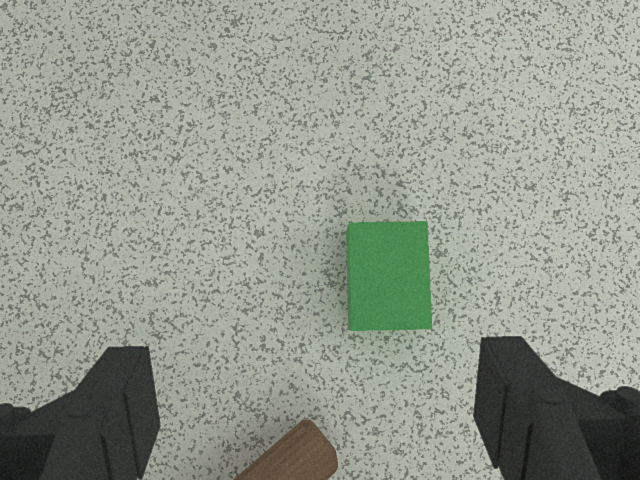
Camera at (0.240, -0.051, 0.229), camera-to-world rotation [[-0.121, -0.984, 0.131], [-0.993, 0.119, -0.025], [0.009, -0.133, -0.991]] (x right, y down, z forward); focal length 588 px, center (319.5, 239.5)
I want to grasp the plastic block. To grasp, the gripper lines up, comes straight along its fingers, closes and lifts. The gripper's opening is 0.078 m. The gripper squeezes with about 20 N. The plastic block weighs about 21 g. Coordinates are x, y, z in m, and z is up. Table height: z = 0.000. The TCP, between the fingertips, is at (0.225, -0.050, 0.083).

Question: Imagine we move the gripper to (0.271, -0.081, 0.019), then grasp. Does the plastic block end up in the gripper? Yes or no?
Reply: Yes

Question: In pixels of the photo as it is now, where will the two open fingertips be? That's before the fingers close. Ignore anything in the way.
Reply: (280, 227) and (495, 221)

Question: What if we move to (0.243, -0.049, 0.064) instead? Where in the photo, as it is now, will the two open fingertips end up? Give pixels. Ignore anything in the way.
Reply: (167, 315) and (446, 308)

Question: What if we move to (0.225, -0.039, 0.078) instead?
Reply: (115, 389) and (427, 380)

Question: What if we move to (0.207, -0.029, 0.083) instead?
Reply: (76, 475) and (404, 465)

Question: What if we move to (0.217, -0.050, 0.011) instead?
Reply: (210, 387) and (426, 381)
